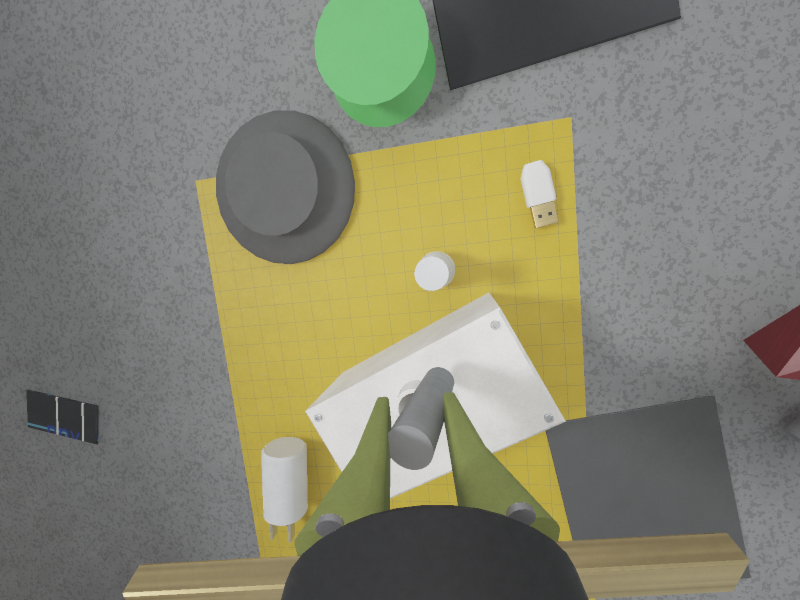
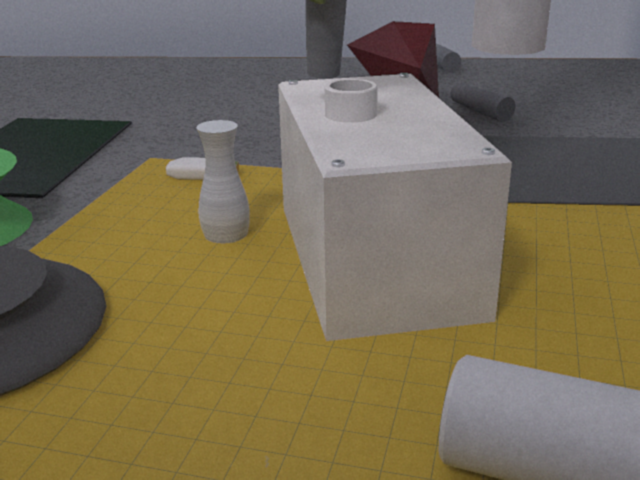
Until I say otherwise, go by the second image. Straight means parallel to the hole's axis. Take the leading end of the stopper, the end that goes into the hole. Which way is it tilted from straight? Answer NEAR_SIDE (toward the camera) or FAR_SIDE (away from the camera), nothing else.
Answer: FAR_SIDE
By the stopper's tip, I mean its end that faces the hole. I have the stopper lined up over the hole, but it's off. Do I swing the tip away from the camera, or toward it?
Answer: Toward the camera.
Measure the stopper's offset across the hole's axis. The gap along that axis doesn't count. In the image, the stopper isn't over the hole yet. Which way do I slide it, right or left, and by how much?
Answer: Right, 10 mm
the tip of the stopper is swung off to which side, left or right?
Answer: left
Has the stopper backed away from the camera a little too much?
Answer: Yes
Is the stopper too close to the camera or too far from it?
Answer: Too far
